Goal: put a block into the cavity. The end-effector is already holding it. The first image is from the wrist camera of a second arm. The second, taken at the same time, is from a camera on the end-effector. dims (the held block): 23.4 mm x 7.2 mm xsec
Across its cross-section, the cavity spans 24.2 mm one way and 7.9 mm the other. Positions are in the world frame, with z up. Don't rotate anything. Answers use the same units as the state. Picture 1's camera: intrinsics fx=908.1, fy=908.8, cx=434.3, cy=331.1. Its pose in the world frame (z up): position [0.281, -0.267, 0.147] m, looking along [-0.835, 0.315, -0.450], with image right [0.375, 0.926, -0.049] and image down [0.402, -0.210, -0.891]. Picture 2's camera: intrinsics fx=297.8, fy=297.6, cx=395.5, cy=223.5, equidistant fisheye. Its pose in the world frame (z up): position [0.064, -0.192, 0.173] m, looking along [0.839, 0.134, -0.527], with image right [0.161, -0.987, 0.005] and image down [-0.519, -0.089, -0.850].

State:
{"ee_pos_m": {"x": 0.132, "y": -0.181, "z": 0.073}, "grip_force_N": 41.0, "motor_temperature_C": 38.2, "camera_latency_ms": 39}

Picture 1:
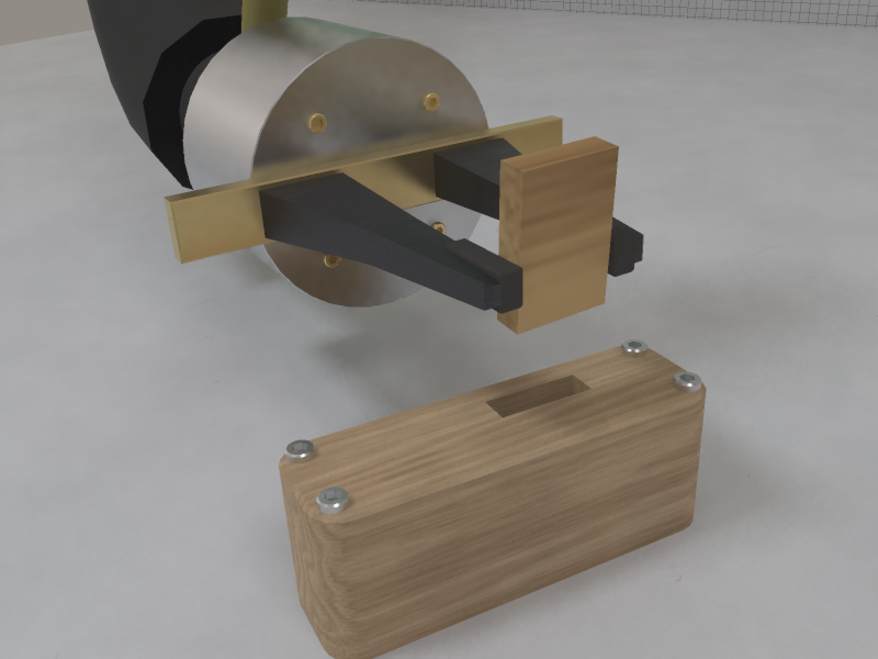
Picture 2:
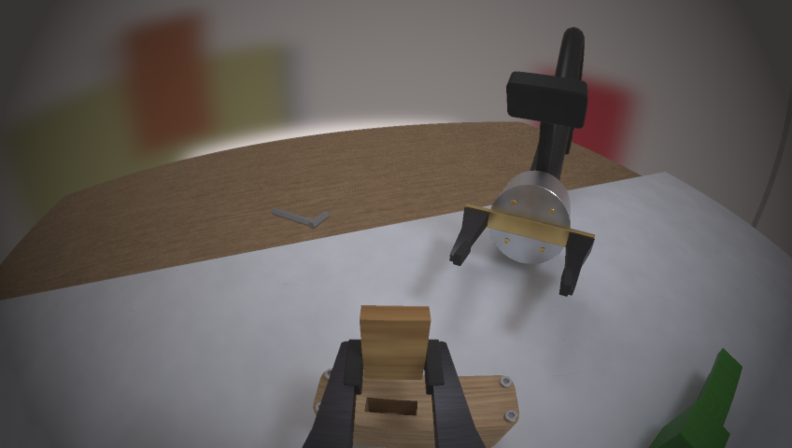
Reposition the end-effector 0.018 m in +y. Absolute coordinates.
{"x": 0.132, "y": -0.163, "z": 0.073}
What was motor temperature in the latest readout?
38.2 C
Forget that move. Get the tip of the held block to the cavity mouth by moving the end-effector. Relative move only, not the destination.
{"x": -0.006, "y": 0.000, "z": -0.024}
